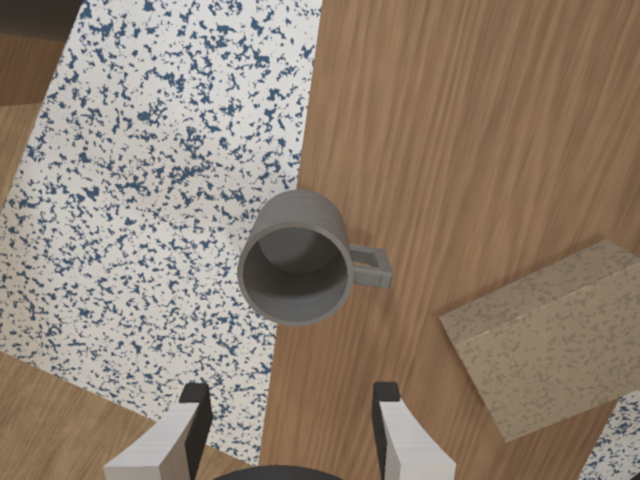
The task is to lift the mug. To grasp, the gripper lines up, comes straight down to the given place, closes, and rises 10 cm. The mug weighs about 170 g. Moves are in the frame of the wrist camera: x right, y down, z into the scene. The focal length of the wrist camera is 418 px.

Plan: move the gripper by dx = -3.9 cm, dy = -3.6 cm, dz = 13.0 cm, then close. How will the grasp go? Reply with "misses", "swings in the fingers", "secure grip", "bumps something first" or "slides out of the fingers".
secure grip
